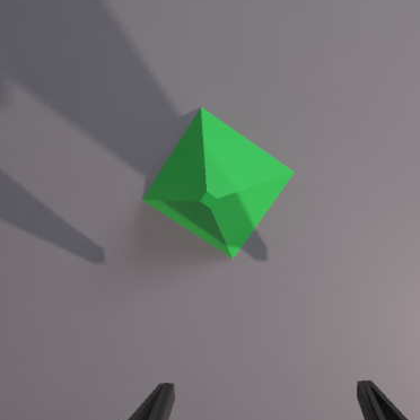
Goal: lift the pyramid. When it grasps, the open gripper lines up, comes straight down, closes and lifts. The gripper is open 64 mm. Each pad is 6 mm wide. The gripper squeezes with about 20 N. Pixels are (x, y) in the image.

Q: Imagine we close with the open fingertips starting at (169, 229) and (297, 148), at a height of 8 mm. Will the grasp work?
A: No
